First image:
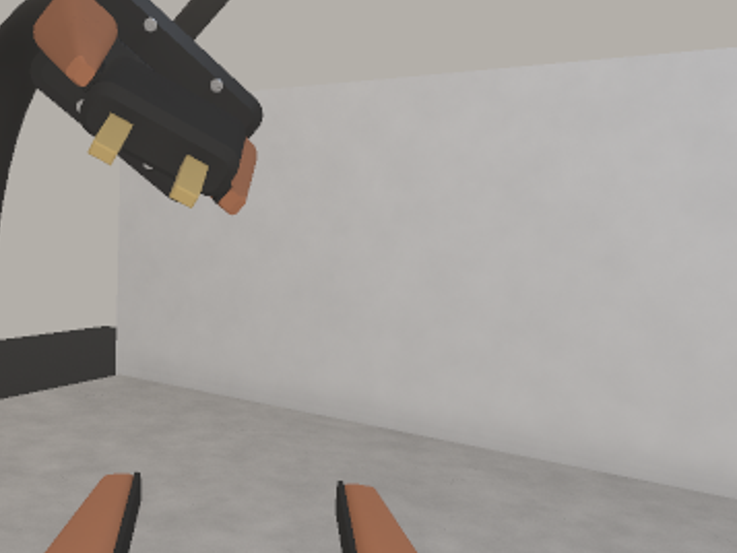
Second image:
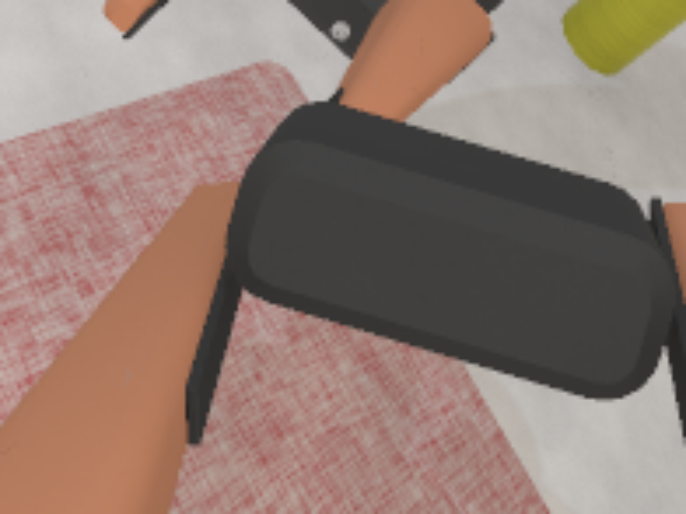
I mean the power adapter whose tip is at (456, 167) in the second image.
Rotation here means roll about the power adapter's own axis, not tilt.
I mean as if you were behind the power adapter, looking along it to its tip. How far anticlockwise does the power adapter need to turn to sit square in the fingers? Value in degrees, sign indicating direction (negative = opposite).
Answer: 14
